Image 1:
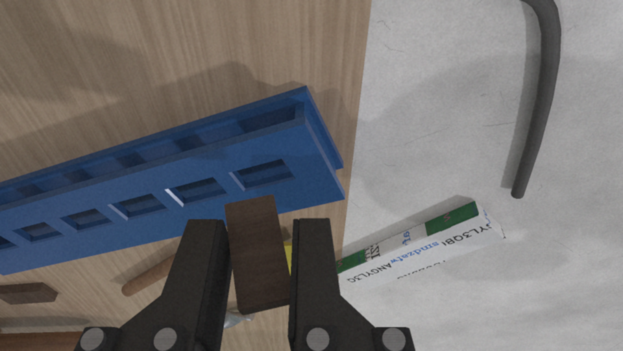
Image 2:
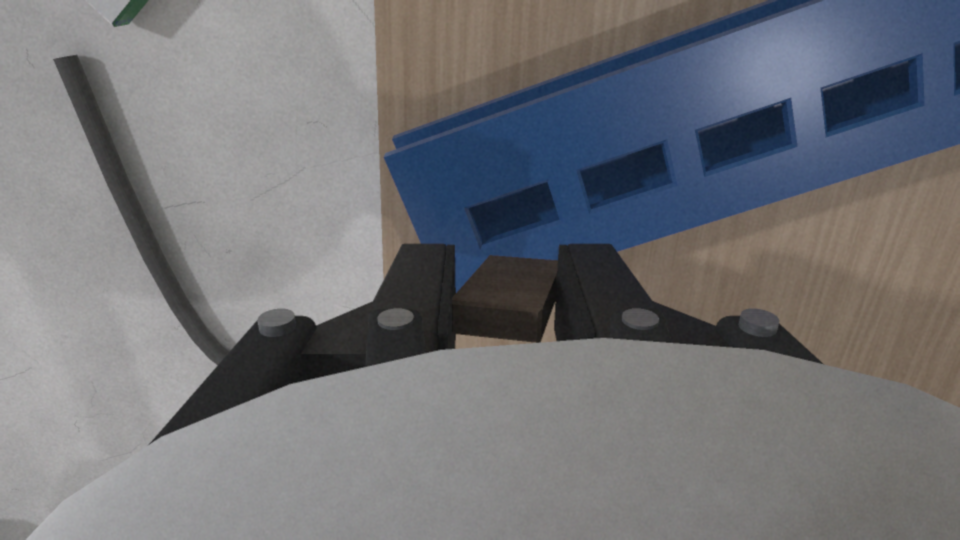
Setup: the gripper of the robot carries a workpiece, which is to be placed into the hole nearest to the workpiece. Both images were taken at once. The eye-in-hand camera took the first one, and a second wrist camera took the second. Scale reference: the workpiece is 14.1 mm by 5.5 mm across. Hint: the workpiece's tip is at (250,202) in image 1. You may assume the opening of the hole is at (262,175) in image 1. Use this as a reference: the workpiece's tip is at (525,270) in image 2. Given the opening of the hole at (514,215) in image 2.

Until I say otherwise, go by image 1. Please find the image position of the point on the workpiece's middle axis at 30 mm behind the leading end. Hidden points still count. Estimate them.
(267,307)
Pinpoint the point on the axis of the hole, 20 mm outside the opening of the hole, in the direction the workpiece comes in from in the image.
(255,228)
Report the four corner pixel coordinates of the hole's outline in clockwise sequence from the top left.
(231,173), (281,160), (293,178), (244,190)
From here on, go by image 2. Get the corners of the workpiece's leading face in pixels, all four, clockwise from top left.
(492,257), (559,262), (557,284), (492,278)
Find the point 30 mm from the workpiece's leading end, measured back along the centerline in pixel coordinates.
(494,322)
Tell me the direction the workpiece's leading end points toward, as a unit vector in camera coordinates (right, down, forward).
[0.23, -0.26, 0.94]
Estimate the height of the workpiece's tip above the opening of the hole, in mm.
15.0 mm
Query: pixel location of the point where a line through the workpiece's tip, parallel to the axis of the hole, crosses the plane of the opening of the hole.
(520,240)
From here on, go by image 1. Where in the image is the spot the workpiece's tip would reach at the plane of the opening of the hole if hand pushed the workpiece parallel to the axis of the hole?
(255,163)
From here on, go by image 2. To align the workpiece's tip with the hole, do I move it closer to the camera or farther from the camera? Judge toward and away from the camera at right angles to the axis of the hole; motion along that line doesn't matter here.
closer
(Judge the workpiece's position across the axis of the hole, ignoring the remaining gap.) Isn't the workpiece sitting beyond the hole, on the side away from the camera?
Yes
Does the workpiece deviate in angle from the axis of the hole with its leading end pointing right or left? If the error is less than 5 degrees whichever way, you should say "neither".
right
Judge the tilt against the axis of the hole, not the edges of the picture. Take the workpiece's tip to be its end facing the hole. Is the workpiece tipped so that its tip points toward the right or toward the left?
Its tip points toward the right.
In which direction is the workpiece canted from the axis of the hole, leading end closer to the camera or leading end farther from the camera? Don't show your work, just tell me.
farther
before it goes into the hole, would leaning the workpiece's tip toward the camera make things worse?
no
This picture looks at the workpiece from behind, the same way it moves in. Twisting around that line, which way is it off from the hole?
Clockwise.
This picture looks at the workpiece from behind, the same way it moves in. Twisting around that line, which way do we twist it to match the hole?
Counterclockwise.
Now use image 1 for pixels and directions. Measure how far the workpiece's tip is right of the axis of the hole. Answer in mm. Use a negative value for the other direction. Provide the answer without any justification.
-2.6
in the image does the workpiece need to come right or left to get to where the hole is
right
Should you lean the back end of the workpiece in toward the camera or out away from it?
toward
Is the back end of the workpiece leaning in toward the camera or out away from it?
away
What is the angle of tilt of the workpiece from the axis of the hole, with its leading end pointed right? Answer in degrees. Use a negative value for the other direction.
-15
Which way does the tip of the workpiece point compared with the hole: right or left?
Left
